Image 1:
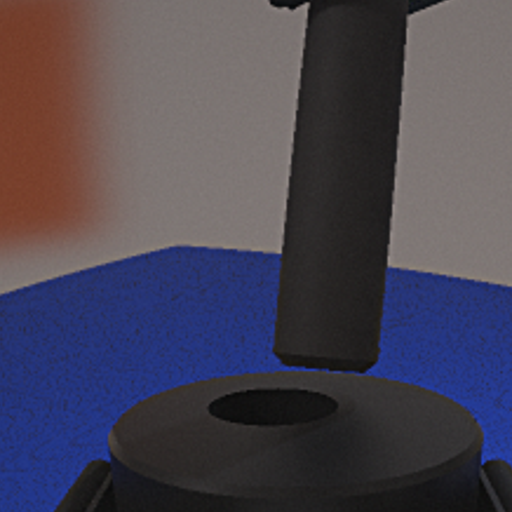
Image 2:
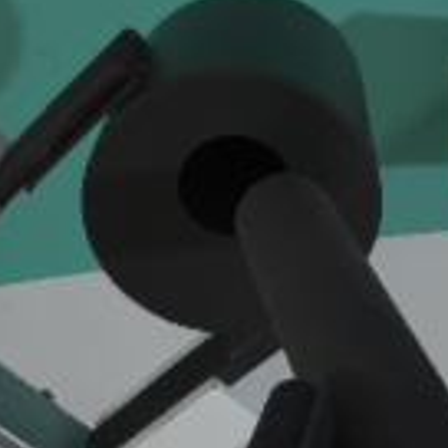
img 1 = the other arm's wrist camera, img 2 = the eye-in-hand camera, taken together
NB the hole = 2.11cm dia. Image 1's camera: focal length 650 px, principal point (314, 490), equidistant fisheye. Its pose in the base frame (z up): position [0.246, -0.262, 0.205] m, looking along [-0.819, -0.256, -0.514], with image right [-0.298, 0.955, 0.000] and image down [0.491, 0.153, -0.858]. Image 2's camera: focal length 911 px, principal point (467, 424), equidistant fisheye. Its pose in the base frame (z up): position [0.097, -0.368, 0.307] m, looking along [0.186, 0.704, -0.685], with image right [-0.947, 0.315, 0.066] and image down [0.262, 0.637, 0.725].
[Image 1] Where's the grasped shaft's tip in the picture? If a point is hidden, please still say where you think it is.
(324, 368)

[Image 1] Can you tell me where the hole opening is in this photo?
(273, 405)

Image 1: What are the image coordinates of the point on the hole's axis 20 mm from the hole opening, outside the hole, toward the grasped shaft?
(271, 281)

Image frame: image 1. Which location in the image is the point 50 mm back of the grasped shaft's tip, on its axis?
(351, 85)

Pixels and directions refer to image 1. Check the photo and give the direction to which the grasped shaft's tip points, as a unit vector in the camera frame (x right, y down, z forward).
[-0.09, 0.97, 0.21]

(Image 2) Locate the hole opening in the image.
(233, 186)

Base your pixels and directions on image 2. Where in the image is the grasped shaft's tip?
(281, 213)

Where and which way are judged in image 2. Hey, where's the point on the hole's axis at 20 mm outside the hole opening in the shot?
(227, 241)

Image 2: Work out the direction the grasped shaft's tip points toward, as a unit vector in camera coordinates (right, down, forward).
[-0.37, -0.59, 0.71]

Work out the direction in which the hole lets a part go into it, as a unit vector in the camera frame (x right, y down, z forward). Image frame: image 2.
[-0.16, -0.67, 0.72]

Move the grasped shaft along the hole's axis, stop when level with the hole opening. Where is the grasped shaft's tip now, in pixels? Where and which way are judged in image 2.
(281, 200)

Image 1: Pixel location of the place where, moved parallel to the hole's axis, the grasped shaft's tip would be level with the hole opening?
(323, 397)

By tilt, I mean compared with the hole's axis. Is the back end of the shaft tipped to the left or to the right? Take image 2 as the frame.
right

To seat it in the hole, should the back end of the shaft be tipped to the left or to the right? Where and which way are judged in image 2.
left

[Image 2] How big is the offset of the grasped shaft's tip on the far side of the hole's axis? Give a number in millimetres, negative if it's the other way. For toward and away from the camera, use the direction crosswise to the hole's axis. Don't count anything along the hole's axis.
2

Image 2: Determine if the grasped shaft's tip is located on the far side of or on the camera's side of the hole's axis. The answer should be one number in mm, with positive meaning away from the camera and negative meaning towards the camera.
2

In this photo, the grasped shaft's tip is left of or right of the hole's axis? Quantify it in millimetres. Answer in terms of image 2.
right, 9 mm

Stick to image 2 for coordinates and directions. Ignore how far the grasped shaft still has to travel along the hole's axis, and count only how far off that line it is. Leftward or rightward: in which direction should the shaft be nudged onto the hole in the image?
Leftward

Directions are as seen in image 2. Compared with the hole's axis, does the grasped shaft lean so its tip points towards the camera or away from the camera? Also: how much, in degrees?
away, 5 deg

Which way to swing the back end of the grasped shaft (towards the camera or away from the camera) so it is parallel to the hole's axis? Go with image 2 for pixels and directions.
away
